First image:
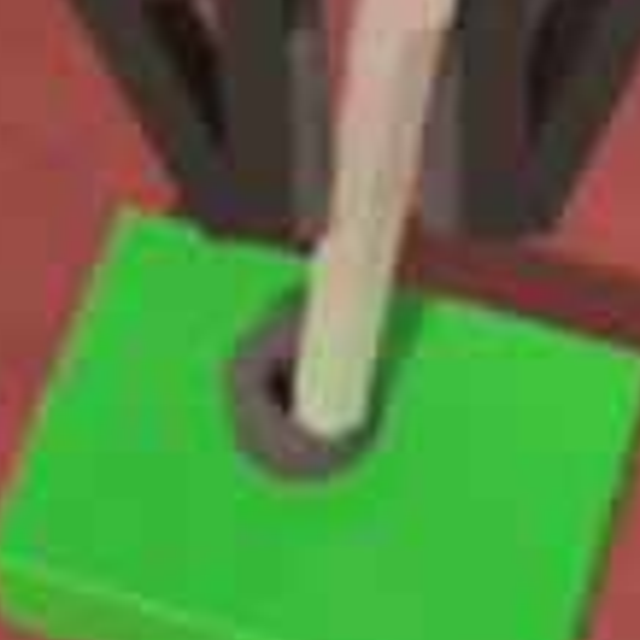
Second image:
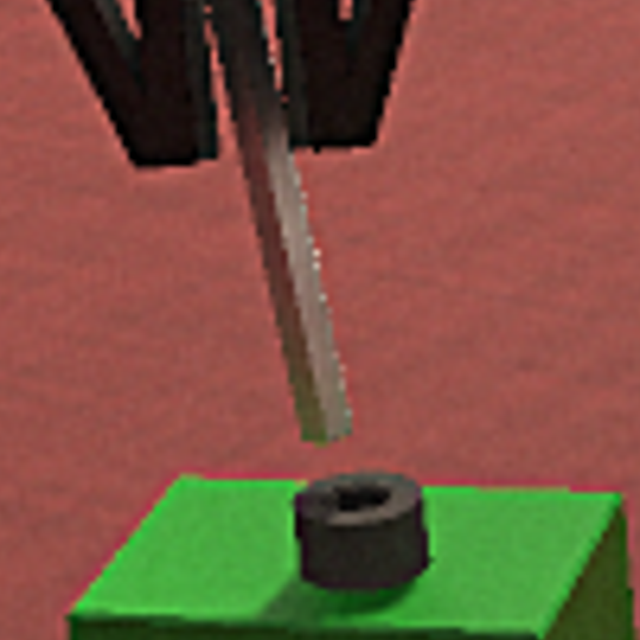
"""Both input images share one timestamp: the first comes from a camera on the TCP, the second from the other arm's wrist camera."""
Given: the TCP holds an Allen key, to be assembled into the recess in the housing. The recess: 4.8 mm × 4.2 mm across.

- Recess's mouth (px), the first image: (301, 377)
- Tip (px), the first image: (327, 404)
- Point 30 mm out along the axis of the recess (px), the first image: (279, 147)
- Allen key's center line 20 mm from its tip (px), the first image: (357, 245)
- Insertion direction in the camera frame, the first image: [0.03, 0.50, 0.87]
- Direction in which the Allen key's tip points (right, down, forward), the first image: [-0.08, 0.53, 0.84]
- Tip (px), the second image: (328, 433)
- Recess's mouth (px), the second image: (357, 497)
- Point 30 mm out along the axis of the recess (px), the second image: (320, 114)
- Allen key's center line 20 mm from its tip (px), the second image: (274, 188)
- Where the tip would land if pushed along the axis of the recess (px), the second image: (332, 481)
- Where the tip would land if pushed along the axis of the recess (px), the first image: (329, 429)
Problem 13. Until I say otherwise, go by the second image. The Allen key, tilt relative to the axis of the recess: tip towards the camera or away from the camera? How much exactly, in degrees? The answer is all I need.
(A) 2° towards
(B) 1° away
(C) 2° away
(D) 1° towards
C
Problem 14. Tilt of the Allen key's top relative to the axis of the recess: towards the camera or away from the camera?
Towards
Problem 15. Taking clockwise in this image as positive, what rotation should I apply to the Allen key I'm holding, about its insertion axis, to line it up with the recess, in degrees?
+19°
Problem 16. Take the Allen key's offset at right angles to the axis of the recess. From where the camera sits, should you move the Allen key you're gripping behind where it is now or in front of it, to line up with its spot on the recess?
In front
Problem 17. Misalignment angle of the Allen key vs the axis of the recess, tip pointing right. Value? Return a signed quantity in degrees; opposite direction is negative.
6
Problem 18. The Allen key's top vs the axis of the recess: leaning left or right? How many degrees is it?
6° left
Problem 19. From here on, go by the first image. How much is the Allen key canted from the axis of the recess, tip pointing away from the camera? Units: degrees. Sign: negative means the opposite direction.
-2
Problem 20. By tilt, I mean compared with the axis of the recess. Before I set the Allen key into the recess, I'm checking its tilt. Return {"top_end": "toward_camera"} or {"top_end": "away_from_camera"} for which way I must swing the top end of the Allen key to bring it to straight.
{"top_end": "toward_camera"}
